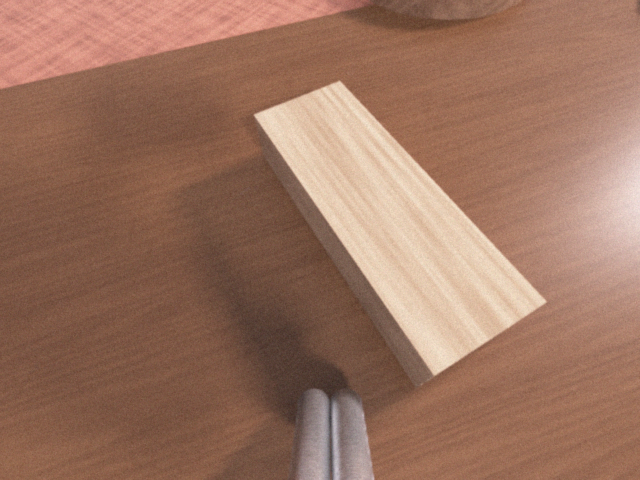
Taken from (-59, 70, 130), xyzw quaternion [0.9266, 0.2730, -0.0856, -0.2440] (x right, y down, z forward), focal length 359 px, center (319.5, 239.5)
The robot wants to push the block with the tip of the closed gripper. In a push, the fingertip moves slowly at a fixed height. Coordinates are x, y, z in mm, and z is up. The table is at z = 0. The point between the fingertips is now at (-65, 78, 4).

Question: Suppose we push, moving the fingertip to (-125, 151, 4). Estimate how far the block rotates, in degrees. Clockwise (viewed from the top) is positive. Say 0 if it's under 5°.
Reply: 12

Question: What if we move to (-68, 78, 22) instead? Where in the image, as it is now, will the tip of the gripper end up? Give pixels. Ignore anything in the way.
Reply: (321, 397)

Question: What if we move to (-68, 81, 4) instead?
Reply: (325, 395)
